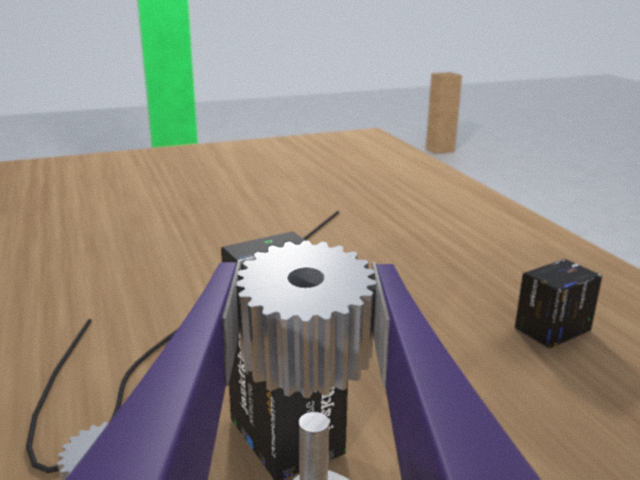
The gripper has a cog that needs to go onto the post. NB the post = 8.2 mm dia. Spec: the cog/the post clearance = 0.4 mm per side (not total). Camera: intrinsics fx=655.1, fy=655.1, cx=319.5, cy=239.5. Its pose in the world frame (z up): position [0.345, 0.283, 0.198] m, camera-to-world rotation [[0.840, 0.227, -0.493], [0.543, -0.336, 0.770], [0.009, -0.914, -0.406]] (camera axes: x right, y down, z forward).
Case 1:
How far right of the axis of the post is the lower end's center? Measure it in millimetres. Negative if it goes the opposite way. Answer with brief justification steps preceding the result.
Lower end at [306, 350], post at [314, 421]
Gap along the axis ≈ 23.8 mm
Pushed straight on, it lands at [306, 424]
Its miss has a component of 7.3 px left
Scale that way ≈ 3.66 px/mm
Offset = 7.3 / 3.66 = 2.0 mm
Final answer: -2.0

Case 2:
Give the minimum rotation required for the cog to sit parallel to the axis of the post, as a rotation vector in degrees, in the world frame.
[-6, -3, 0]

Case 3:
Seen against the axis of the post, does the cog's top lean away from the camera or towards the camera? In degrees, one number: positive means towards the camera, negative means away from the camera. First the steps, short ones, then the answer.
If it were straight, the cog would be seen about 56° from end-on
It's seen about 50° from end-on
Its top leans 56 - 50 = 6° towards the camera, so its lower end points away from the camera
Final answer: 6

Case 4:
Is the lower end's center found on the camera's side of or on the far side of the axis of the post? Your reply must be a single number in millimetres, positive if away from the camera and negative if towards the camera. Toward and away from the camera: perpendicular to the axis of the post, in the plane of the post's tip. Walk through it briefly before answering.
Lower end at [306, 350], post at [314, 421]
Gap along the axis ≈ 23.8 mm
Pushed straight on, it lands at [306, 424]
Its miss has a component of 2.9 px towards the camera
Scale that way ≈ 2.42 px/mm
Offset = 2.9 / 2.42 = 1.2 mm
Final answer: -1.2

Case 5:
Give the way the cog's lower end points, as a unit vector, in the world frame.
[-0.06, 0.11, -0.99]

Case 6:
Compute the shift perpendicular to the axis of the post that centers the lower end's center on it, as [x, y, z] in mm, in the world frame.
[1.0, 2.1, 0.0]

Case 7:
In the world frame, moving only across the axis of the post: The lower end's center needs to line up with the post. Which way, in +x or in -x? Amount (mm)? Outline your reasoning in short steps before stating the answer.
Move right ≈ 2.0 mm, along [0.83, 0.55, 0.00]
Move away from the camera ≈ 1.2 mm, along [-0.55, 0.83, 0.00]
x: 2.0 × 0.83 + 1.2 × -0.55 = 1.0 mm
Final answer: 1.0 mm +x
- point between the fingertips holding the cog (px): [306, 290]
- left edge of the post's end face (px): [299, 421]
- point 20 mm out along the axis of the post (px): [314, 360]
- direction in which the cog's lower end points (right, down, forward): [0.00, 0.86, 0.51]
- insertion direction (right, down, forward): [-0.01, 0.91, 0.41]
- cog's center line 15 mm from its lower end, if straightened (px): [306, 299]
